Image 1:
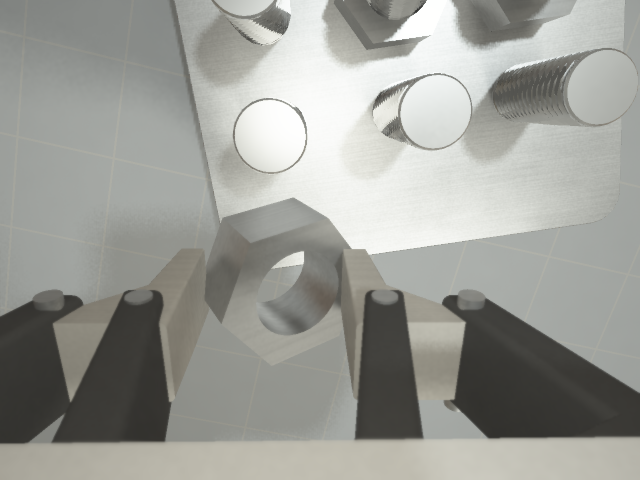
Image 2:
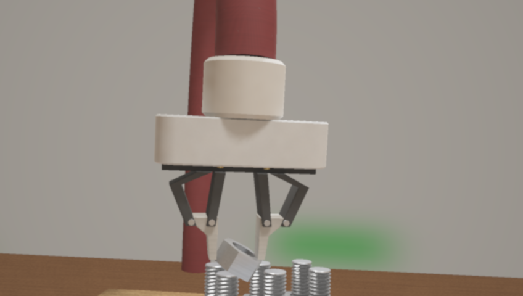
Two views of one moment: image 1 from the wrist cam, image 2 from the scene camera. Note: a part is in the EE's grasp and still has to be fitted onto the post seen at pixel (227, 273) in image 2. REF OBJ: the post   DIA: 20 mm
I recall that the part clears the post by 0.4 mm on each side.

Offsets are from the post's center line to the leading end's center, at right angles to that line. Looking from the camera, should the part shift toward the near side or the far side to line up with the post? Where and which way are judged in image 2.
Far side

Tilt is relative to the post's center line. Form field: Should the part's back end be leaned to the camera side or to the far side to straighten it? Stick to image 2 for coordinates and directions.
The back end should be leaned 3° to the far side.

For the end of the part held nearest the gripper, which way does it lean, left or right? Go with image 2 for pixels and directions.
right

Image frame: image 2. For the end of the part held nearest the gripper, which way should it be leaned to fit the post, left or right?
left

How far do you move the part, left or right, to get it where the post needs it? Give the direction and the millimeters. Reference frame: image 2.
4 mm left

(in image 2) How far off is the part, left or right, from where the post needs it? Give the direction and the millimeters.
4 mm right
